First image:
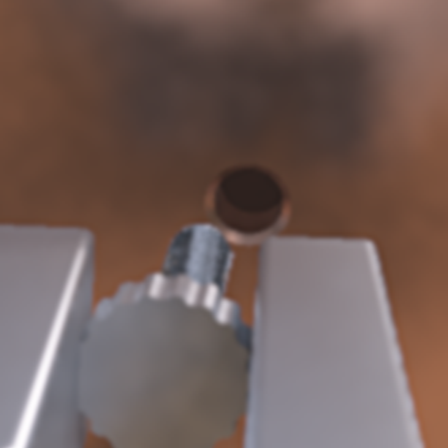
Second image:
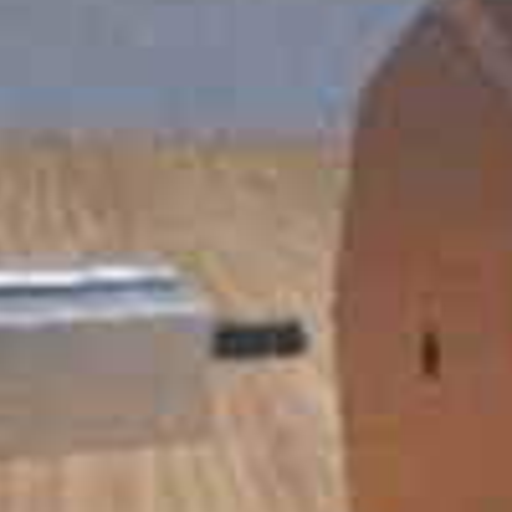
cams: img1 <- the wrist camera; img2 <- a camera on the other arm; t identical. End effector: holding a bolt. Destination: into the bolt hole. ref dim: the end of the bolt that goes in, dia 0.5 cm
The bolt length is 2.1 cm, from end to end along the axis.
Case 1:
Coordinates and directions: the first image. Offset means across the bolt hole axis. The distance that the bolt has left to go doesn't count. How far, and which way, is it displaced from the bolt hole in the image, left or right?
2.6 mm left
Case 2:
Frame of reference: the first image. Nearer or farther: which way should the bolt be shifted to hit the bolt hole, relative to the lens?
Farther
